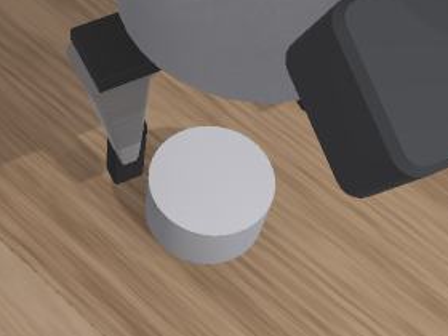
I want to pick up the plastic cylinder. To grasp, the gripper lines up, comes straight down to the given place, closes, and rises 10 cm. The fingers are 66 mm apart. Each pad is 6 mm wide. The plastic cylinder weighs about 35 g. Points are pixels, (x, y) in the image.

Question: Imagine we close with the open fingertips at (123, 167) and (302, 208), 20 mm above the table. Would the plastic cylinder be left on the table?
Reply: No
